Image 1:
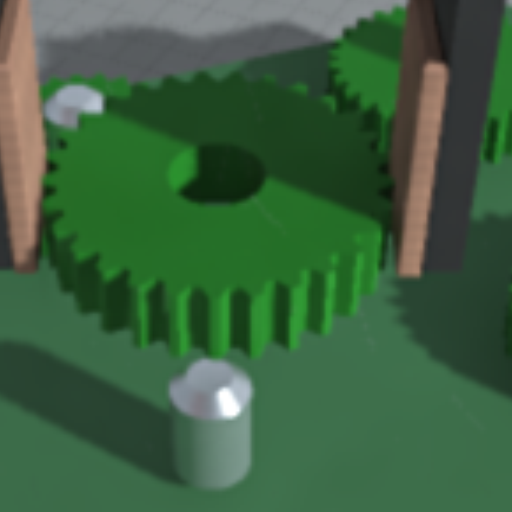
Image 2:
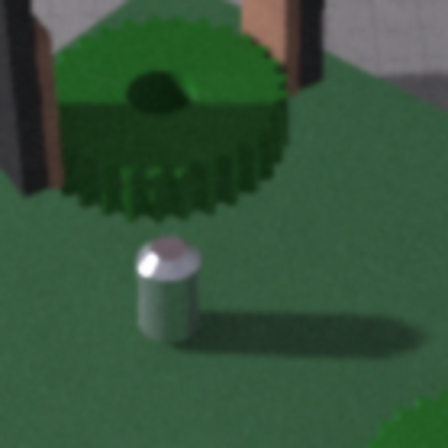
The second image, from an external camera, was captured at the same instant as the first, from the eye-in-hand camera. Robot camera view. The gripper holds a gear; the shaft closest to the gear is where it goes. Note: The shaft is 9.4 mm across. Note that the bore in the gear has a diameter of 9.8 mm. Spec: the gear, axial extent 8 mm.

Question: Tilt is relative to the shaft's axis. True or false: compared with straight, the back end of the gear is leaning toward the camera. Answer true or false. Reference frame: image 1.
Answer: true
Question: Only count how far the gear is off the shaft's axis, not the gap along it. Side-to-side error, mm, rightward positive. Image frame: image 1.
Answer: 1 mm
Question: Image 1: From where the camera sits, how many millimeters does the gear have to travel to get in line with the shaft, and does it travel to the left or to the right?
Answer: 1 mm, to the left
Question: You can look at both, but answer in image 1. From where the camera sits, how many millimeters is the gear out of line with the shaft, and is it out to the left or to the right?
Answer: 1 mm, to the right
